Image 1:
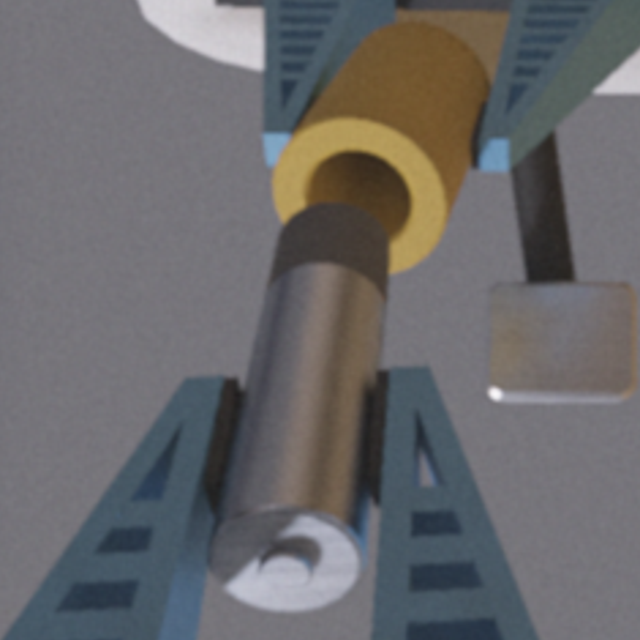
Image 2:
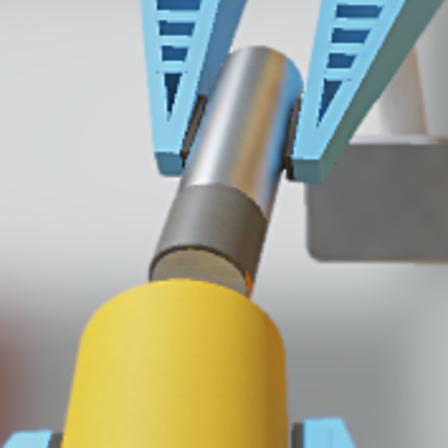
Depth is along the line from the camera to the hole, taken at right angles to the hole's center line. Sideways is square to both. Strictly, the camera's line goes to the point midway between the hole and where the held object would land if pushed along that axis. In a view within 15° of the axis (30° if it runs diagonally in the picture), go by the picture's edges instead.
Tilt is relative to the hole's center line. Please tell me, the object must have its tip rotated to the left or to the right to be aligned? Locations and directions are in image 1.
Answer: To the right.

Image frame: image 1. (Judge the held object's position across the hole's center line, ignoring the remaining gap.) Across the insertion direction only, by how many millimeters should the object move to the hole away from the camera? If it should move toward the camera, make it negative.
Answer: +1.8 mm
